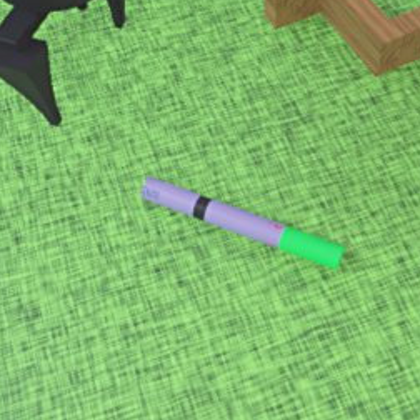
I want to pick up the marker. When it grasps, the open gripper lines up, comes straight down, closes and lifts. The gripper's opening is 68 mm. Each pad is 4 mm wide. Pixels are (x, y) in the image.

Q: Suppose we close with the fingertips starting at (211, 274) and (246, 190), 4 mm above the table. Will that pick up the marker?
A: Yes.
